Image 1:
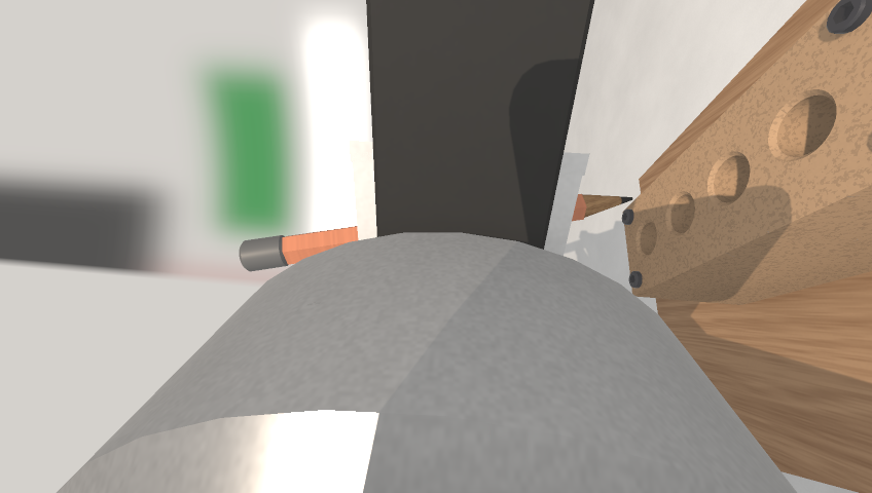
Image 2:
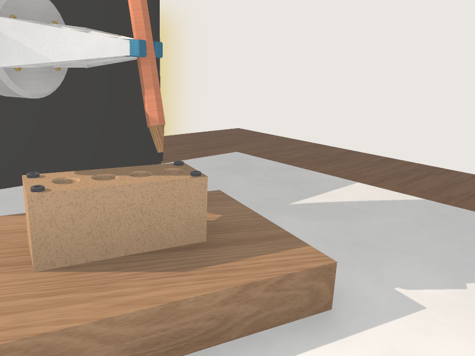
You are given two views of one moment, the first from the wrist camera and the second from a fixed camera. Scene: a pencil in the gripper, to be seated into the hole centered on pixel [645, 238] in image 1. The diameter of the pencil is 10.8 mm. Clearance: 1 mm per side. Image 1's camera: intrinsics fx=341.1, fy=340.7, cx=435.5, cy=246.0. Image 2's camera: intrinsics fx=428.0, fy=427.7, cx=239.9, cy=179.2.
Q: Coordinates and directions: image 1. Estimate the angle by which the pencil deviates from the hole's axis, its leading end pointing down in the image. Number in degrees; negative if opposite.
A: -12
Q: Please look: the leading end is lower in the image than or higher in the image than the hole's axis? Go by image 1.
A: higher
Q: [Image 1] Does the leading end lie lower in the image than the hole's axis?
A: no
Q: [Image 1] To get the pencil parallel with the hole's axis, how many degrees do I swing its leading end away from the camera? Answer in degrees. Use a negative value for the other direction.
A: -10
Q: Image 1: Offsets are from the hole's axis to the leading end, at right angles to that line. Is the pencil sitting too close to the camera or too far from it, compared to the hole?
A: Too close
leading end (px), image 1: [632, 198]
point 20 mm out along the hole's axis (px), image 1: [593, 234]
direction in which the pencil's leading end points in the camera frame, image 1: [0.98, -0.15, 0.09]
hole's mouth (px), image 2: [173, 170]
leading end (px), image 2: [161, 161]
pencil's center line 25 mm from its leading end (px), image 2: [155, 119]
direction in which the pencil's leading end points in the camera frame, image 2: [0.14, 0.99, 0.06]
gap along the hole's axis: 9.4 mm
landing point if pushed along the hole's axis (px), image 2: [161, 176]
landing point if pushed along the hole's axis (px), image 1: [657, 200]
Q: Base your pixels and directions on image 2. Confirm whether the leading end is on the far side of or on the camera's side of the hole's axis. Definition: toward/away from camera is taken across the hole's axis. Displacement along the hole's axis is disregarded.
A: camera's side
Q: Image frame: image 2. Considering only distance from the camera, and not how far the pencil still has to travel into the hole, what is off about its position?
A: It is too close to the camera
